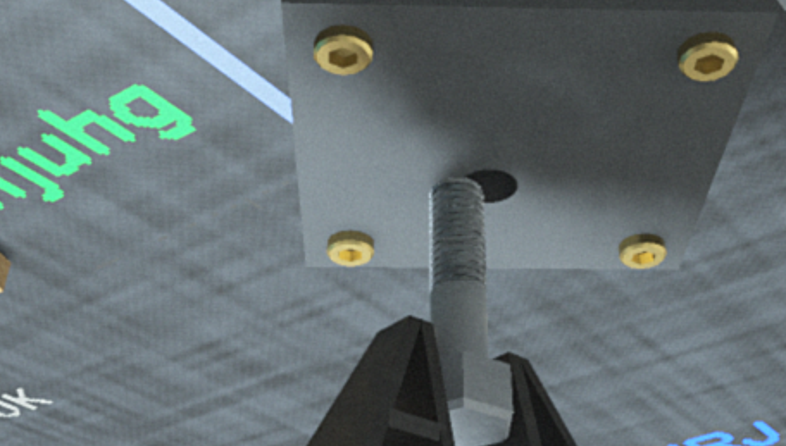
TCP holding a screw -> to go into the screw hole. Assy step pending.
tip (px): [456, 192]
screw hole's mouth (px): [488, 186]
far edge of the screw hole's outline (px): [488, 203]
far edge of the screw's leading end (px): [457, 207]
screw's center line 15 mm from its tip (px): [458, 312]
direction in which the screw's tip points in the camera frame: [-0.01, -0.73, 0.68]
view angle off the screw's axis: 54 degrees
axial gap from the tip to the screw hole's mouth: 0.3 mm
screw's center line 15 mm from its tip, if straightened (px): [459, 315]
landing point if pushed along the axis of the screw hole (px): [456, 190]
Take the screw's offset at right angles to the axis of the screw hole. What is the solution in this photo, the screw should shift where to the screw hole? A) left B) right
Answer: B
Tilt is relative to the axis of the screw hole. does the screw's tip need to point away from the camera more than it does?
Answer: no
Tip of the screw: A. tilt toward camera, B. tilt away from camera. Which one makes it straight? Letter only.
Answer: A
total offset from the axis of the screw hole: 3.5 mm
